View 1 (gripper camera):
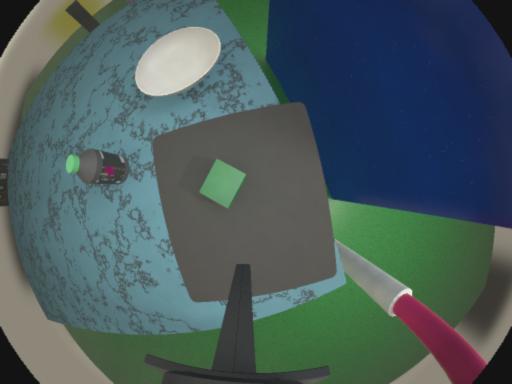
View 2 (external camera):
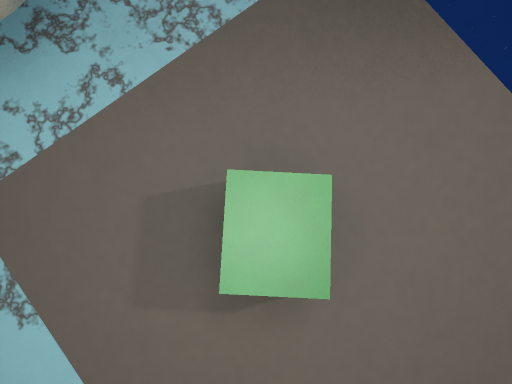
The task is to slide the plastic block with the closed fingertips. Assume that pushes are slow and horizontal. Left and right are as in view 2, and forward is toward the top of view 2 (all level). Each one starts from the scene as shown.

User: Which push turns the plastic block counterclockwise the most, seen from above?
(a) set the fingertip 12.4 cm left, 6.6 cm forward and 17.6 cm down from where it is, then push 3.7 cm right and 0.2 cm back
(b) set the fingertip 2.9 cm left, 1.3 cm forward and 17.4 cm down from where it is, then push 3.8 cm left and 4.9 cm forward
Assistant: (b)
